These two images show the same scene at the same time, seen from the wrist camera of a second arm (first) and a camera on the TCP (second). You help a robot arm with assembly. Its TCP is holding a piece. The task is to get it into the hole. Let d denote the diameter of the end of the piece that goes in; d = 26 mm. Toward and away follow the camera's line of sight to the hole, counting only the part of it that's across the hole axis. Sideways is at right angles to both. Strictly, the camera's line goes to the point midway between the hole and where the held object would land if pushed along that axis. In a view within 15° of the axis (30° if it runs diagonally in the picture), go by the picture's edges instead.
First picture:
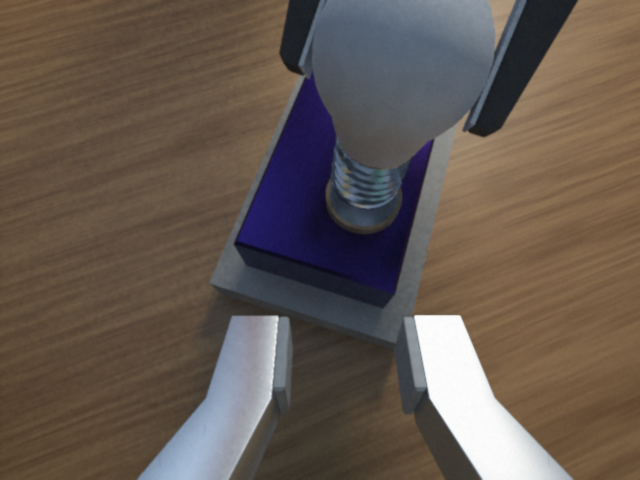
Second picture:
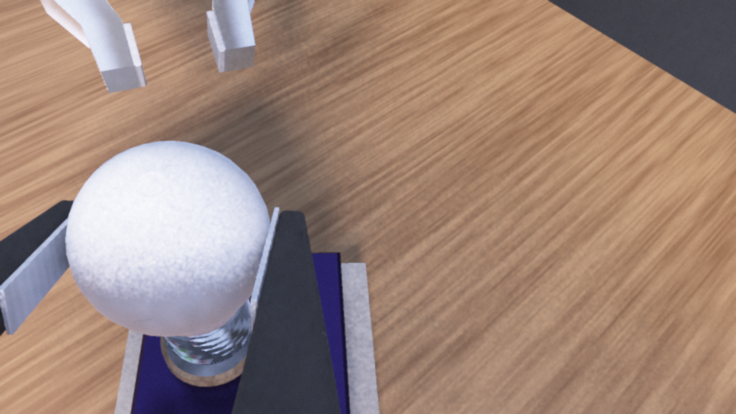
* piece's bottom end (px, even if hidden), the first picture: (364, 181)
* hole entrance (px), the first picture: (363, 194)
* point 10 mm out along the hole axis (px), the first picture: (366, 181)
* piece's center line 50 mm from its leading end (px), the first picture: (395, 69)
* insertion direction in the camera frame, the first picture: [0.00, 0.36, 0.93]
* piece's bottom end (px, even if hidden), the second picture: (209, 324)
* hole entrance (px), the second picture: (210, 334)
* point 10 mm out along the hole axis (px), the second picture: (206, 320)
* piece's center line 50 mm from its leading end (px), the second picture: (176, 245)
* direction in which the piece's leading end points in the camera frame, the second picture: [-0.08, 0.53, 0.85]
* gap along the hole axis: 9 mm
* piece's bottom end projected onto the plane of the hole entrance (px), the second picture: (213, 336)
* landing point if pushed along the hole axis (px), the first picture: (362, 192)

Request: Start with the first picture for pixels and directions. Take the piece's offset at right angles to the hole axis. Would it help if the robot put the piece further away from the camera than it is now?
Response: No

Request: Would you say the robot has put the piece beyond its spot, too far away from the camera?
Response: Yes

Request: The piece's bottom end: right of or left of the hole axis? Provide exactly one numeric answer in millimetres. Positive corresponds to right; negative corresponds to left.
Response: -1

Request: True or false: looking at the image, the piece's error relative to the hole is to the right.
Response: False

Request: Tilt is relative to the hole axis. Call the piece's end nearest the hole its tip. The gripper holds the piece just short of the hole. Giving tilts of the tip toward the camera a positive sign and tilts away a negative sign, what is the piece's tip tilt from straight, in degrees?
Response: +5°

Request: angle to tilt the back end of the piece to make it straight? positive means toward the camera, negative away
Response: +5°

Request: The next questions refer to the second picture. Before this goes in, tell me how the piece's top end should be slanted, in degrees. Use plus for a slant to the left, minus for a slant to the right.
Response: -3°
